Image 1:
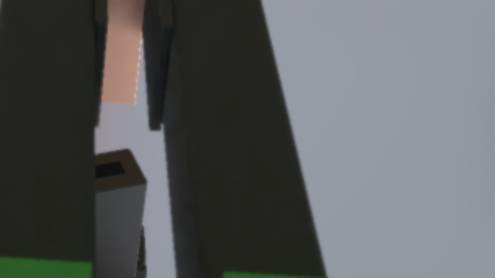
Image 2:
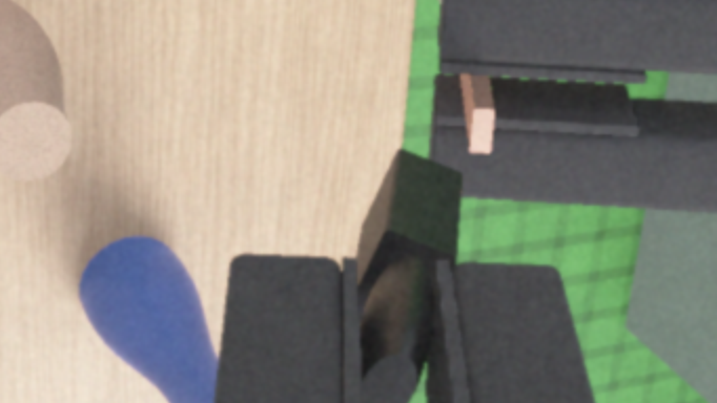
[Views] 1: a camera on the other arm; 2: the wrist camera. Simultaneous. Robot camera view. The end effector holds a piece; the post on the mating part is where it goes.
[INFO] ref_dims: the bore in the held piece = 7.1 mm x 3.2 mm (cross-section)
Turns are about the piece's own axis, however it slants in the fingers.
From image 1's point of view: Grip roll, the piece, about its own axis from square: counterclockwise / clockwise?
Counterclockwise

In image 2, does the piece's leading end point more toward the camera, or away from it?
Away

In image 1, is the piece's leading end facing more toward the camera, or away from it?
Toward
